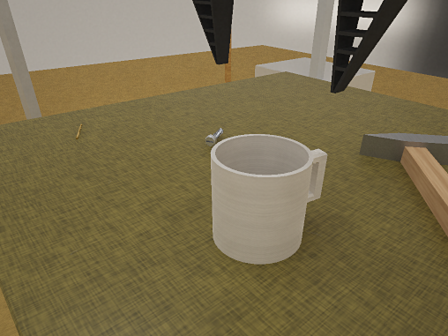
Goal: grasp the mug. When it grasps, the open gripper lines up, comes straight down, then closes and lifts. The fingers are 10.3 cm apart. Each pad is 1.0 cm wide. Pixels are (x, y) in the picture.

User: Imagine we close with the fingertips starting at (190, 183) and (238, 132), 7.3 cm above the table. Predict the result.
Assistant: It slips out as the fingers close.
